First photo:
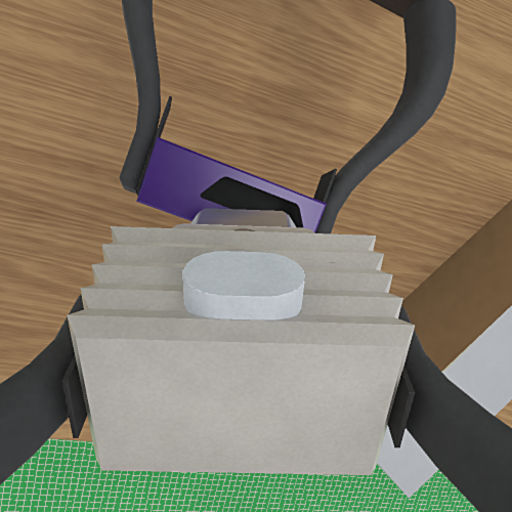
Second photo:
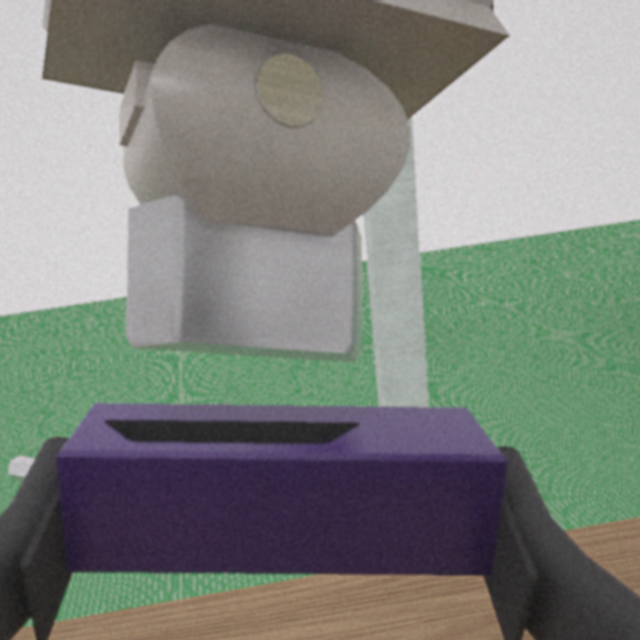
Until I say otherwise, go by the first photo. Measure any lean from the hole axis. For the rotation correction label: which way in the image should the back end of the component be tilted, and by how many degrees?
Right, 8°
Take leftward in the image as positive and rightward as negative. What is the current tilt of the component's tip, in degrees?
-8°
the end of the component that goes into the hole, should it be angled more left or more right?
left
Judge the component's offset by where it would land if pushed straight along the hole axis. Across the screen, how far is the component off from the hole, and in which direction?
6 mm to the left
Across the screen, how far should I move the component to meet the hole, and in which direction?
6 mm to the right
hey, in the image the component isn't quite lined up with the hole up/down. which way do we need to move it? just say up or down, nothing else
up
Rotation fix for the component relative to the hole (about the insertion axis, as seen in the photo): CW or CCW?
CW
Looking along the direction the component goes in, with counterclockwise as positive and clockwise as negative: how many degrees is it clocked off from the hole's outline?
20°
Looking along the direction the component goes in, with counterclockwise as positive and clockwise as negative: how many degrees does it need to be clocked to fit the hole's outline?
-20°
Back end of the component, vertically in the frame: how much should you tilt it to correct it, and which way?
21°, up
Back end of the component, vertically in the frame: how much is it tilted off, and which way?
21°, down
